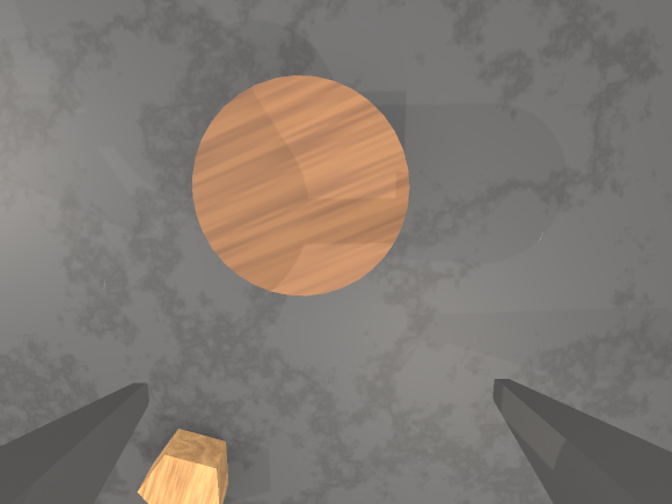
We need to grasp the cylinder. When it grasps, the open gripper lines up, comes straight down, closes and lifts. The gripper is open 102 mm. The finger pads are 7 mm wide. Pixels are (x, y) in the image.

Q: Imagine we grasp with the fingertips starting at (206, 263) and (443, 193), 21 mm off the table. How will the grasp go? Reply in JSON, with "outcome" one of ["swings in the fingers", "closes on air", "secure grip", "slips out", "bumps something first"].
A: {"outcome": "secure grip"}
